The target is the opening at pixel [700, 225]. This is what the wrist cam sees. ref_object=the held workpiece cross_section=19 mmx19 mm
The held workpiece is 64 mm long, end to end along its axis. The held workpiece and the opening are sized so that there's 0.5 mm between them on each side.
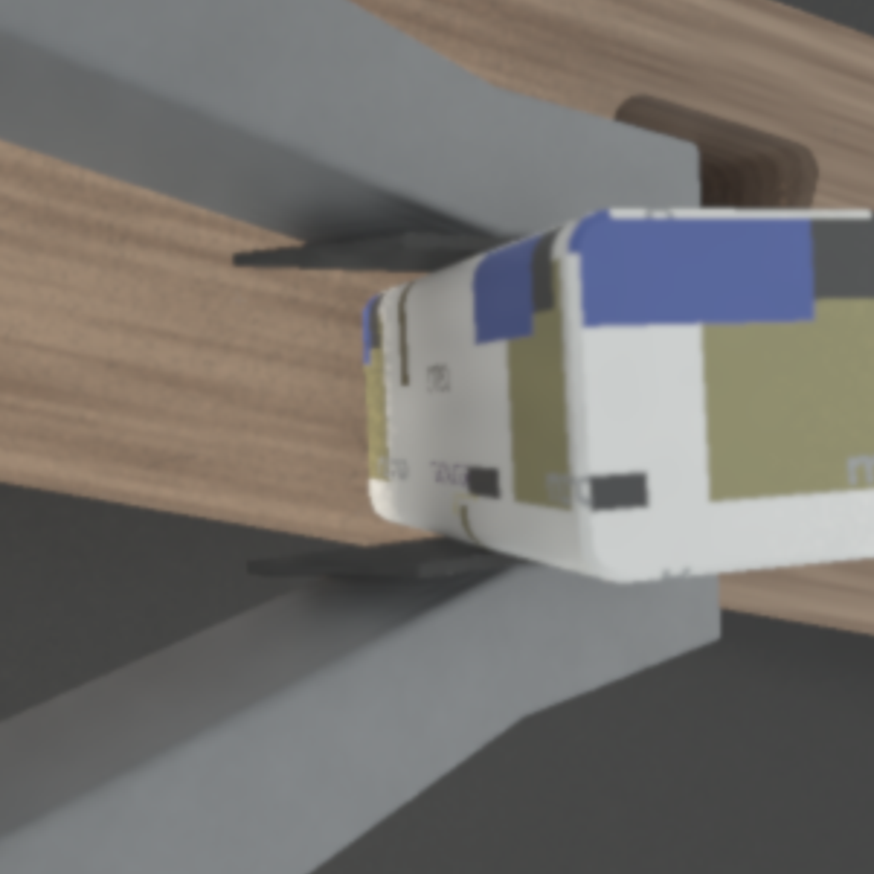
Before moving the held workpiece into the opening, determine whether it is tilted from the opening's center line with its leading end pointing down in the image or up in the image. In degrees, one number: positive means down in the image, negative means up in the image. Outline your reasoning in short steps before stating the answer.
Leading end at (484, 402)
50 mm back along its center line: (670, 392)
If it were straight, that would be at (672, 445)
The difference has a component of 52.8 px up in the image
At about 16.72 px/mm, that's 52.8 / 16.72 = 3.2 mm
Its rear end leans asin(3.2 / 50) = 4° that way, so its leading end points down in the image
So: 4
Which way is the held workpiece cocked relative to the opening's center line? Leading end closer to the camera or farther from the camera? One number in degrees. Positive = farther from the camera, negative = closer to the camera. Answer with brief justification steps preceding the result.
Leading end at (484, 402)
50 mm back along its center line: (670, 392)
If it were straight, that would be at (672, 445)
The difference has a component of 2.8 px closer to the camera
At about 16.22 px/mm, that's 2.8 / 16.22 = 0.2 mm
Its rear end leans asin(0.2 / 50) = 0° that way
So: 0
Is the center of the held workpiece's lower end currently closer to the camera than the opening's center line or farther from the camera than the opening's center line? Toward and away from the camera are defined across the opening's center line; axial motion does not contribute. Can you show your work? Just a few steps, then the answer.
Leading end at (484, 402), opening at (700, 225)
Gap along the axis ≈ 1.9 mm
Pushed straight in, it lands at (479, 400)
Its miss has a component of 217.6 px closer to the camera
Scale that way ≈ 11.27 px/mm
Offset = 217.6 / 11.27 = 19.3 mm
So: closer
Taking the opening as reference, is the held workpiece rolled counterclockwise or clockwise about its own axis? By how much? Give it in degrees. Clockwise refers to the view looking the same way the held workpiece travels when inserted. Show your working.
Across its leading end, its midline runs from (479, 295) to (489, 508)
Matched to the opening, that would run from (508, 298) to (459, 507)
So it's rolled about 16° counterclockwise
So: counterclockwise, 16°
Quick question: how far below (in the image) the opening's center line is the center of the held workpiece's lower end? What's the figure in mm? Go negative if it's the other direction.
15.9
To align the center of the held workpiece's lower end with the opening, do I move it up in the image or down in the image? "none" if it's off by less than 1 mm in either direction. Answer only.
up
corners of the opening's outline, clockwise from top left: (621, 86), (824, 151), (776, 358), (567, 305)
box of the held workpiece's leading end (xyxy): [366, 293, 595, 517]
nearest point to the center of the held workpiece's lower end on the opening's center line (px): (707, 224)
